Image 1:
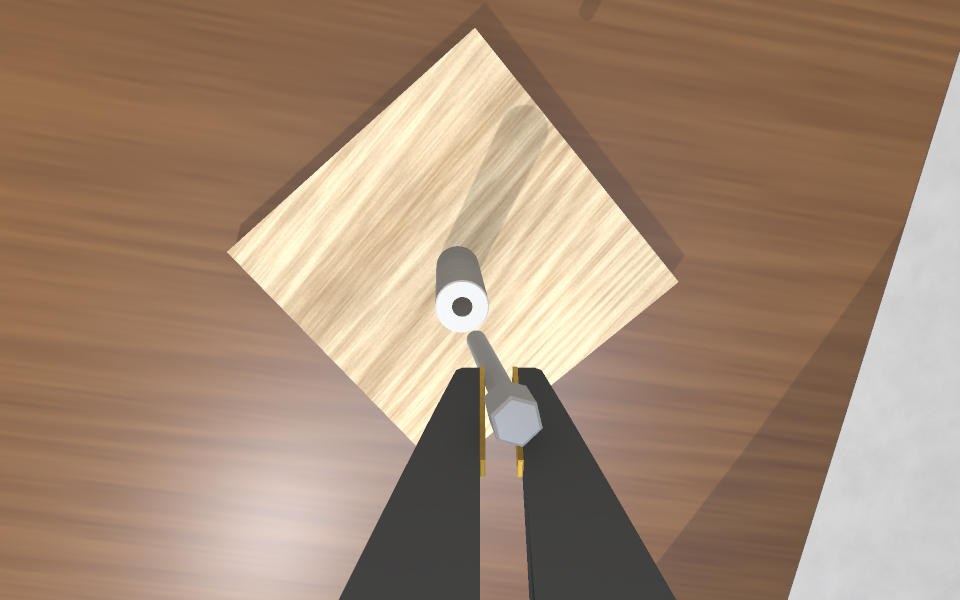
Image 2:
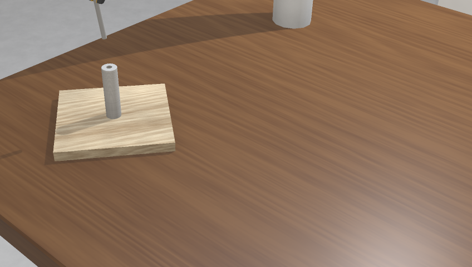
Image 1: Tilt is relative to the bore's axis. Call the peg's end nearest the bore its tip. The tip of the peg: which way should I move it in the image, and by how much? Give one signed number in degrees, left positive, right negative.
-3.1°

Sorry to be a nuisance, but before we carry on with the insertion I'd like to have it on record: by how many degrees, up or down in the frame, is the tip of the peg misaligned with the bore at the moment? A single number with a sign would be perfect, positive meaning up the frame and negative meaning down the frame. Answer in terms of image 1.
-5.5°

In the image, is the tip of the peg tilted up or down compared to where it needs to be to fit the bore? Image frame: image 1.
down

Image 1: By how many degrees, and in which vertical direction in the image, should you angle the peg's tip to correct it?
5.5° up

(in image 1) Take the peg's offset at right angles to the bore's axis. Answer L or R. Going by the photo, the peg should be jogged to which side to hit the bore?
L

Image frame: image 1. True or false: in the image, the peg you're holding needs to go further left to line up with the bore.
True

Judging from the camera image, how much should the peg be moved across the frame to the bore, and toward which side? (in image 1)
2.6 mm toward the left
